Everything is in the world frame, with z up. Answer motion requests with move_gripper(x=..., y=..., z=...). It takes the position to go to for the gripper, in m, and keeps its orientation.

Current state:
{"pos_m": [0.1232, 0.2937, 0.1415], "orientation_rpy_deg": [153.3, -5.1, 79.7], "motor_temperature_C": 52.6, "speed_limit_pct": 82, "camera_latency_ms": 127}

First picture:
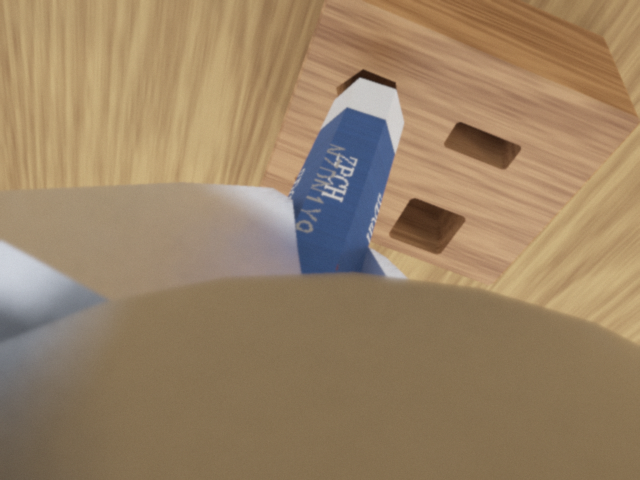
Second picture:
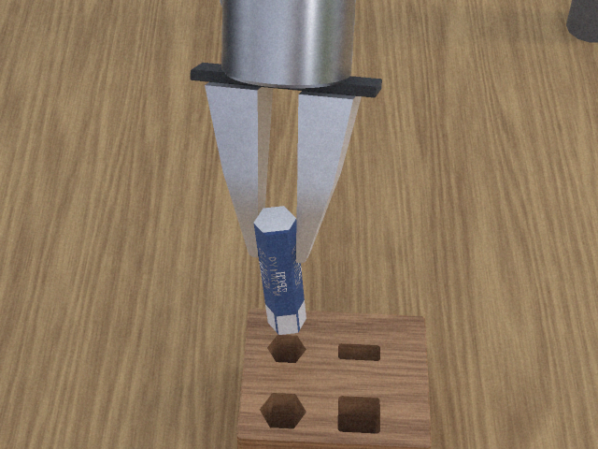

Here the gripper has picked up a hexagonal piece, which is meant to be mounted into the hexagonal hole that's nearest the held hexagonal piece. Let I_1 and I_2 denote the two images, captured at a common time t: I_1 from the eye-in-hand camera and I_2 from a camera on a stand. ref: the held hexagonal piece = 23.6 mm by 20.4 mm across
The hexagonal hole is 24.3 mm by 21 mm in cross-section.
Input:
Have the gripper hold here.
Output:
move_gripper(x=0.1232, y=0.2937, z=0.1415)
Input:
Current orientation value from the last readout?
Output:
[153.3, -5.1, 79.7]
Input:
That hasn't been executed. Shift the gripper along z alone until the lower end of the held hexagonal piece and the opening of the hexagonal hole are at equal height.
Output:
move_gripper(x=0.1232, y=0.2937, z=0.1228)
